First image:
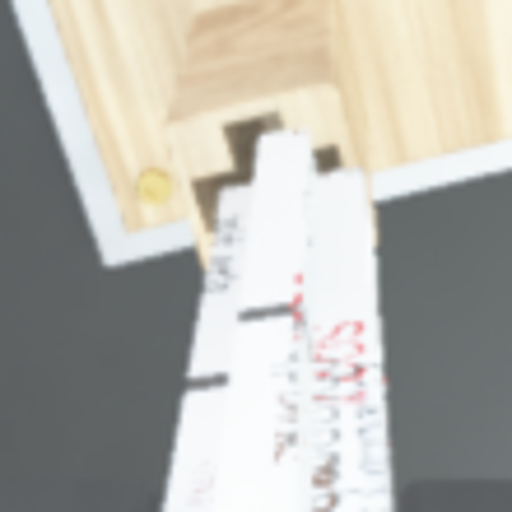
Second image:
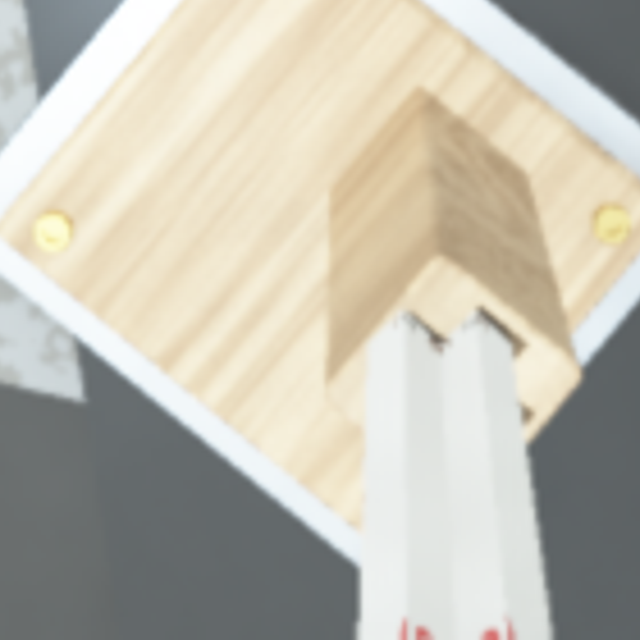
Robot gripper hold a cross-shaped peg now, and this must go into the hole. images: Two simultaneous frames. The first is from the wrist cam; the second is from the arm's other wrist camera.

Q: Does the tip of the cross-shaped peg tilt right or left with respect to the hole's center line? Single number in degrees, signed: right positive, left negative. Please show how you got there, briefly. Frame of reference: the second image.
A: Tip at [439, 375]
30 mm back along its center line: [452, 626]
If it were straight, that would be at [466, 617]
The difference has a component of 14.2 px left
At about 14.66 px/mm, that's 14.2 / 14.66 = 1.0 mm
Its tail end leans asin(1.0 / 30) = 2° that way, so its tip points right
=> 2
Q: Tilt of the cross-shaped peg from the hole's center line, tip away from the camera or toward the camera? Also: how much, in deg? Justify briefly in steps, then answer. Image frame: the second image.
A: If it were straight, the cross-shaped peg would be seen about 29° from end-on
It's seen about 30° from end-on
Its tail end leans 30 - 29 = 1° away from the camera, so its tip points toward the camera
=> Toward, 1°
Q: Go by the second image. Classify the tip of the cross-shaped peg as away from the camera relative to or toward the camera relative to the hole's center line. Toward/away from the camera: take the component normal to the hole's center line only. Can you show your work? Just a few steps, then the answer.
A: The second image: tip at [439, 375], hole at [453, 386]
The first image: tip at [296, 198], hole at [270, 189]
Let g be the gap along the axis, d the offset away from the second image's camera, and s the offset to the right in the second image
s ≈ -1.1 mm
In the second image it looks -1.0 mm out along the axis: 0.49 g + 0.87 d + 0.01 s = -1.0
In the first image it looks 0.6 mm out along the axis: 0.34 g - 0.38 d + 0.86 s = 0.6
Solving: g = 2.0 mm, d = -2.3 mm
=> Toward
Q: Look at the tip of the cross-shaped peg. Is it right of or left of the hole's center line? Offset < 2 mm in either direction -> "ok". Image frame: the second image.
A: ok
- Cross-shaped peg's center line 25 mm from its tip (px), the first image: [291, 298]
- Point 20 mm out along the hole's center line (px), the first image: [263, 272]
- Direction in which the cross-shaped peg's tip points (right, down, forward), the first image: [0.00, -0.49, 0.87]
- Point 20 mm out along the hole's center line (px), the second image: [471, 533]
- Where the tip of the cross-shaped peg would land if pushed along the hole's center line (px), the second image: [438, 362]
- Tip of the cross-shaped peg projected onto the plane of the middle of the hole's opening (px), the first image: [296, 191]
